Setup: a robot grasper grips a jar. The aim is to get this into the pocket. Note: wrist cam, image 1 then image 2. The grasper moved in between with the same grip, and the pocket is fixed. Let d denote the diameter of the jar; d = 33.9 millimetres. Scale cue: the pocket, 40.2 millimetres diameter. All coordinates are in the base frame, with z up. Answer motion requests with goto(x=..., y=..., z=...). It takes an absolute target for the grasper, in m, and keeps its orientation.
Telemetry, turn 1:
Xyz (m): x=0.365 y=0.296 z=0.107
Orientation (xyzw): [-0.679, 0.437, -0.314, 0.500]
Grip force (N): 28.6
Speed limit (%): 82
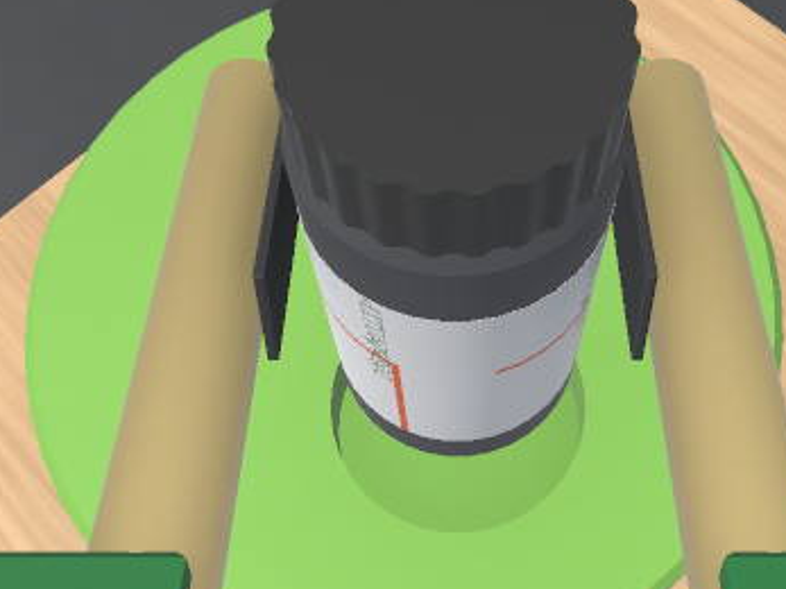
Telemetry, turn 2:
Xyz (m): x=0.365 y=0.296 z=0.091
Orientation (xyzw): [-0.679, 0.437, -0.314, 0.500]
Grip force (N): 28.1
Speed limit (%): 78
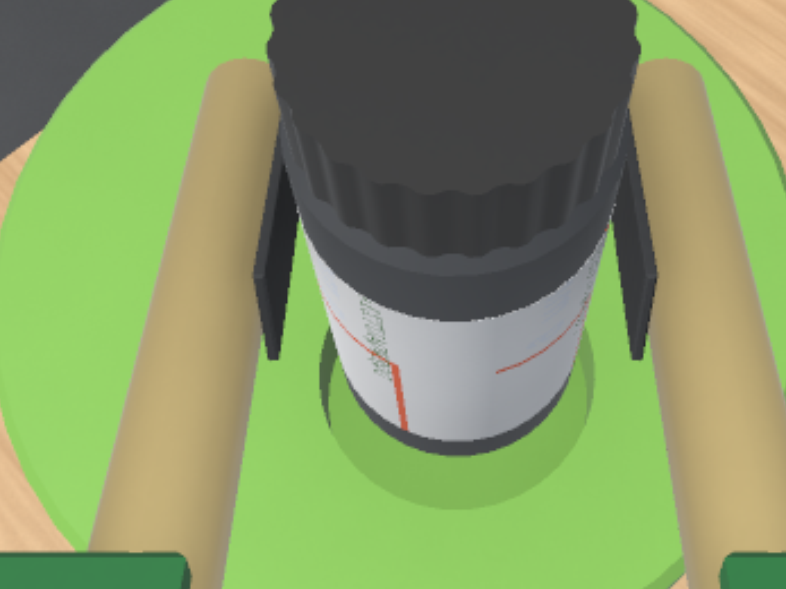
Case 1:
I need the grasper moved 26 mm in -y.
goto(x=0.365, y=0.270, z=0.091)
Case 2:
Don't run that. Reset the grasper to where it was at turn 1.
goto(x=0.365, y=0.296, z=0.107)
